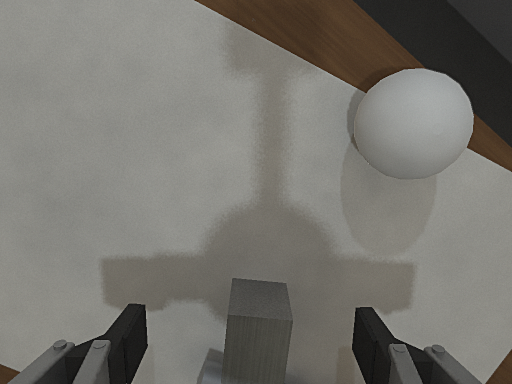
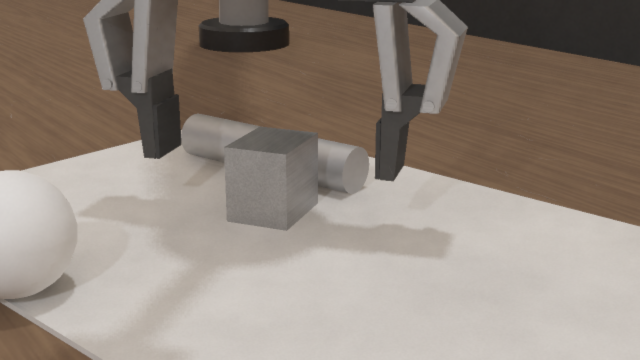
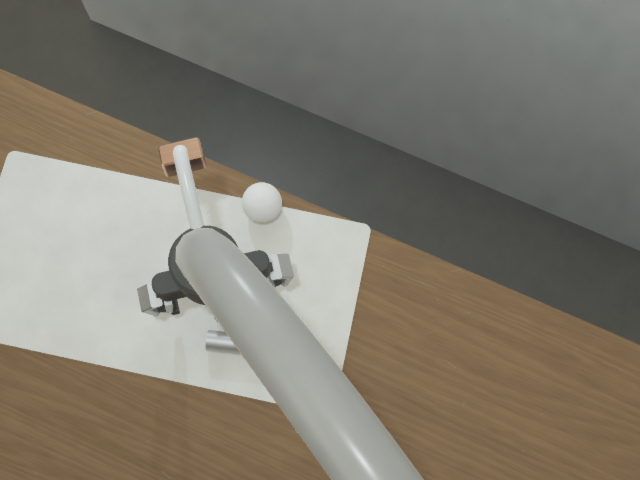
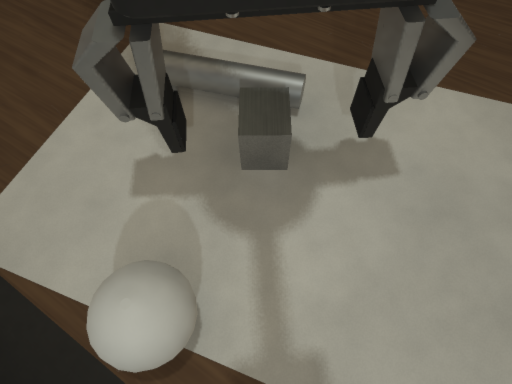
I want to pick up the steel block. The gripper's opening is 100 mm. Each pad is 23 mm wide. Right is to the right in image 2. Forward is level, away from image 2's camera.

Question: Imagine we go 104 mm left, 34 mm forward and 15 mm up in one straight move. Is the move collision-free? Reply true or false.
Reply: false
